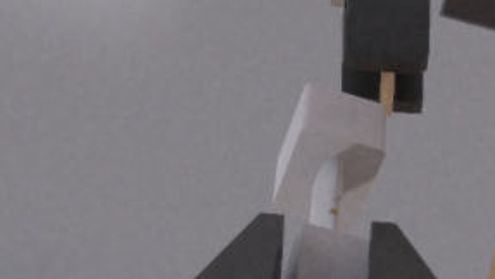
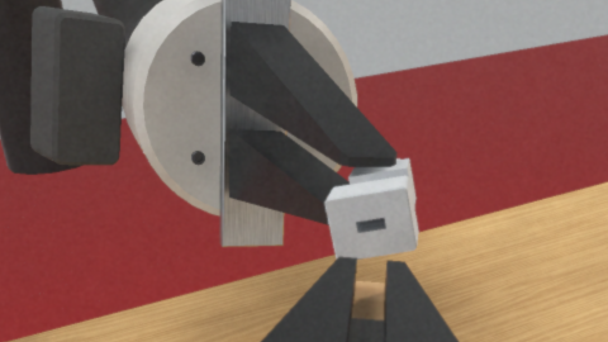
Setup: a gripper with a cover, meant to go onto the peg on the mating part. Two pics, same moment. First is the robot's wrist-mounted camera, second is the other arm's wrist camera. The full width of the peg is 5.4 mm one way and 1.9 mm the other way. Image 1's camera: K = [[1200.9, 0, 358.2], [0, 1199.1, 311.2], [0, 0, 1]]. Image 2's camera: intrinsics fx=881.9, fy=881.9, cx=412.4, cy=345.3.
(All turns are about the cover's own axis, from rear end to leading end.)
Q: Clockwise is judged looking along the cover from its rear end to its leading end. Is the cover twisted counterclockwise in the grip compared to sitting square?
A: no
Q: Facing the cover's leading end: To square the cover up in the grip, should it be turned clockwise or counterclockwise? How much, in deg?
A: 15° clockwise
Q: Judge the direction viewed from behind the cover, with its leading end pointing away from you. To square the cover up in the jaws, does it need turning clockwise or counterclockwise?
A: counterclockwise
